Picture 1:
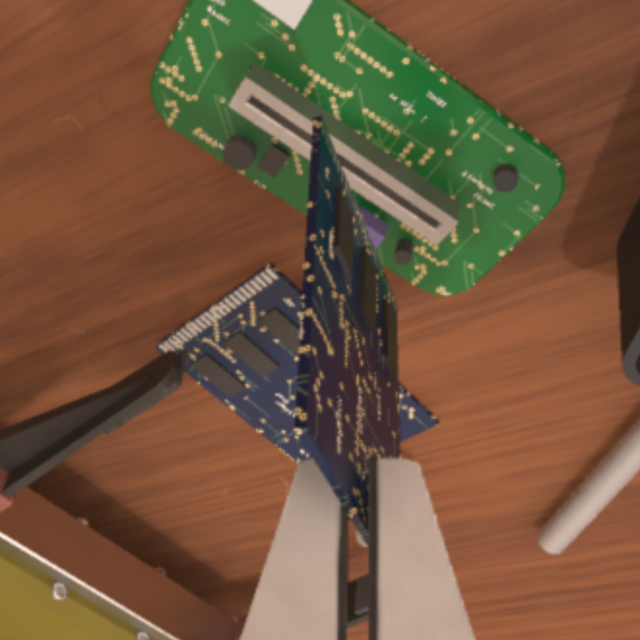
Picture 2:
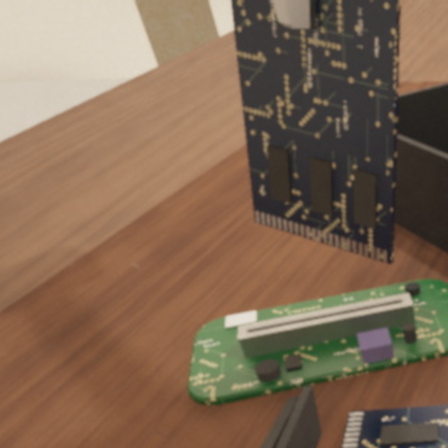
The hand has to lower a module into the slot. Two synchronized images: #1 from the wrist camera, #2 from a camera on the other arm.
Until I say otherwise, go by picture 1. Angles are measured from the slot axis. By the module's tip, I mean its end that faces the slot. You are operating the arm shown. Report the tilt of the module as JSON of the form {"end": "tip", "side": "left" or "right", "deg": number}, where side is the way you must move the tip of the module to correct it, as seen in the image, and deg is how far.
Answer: {"end": "tip", "side": "right", "deg": 10}

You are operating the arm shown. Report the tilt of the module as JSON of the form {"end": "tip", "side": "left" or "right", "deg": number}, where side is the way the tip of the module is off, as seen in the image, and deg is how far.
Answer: {"end": "tip", "side": "left", "deg": 10}

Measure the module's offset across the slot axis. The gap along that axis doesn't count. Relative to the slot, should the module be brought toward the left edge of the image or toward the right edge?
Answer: It should be brought toward the left edge.

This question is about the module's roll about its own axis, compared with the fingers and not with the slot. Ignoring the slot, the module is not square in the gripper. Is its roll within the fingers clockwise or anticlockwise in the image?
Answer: Anticlockwise

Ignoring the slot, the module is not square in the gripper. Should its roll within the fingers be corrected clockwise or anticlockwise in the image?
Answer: Clockwise

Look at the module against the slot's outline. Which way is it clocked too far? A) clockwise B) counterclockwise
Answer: A

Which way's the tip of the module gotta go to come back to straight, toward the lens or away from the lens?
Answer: Away

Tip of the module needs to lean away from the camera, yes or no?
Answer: Yes

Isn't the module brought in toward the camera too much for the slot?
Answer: Yes

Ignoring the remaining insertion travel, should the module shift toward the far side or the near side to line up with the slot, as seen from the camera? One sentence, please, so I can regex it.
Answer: It should shift toward the far side.

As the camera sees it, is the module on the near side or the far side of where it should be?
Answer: the near side
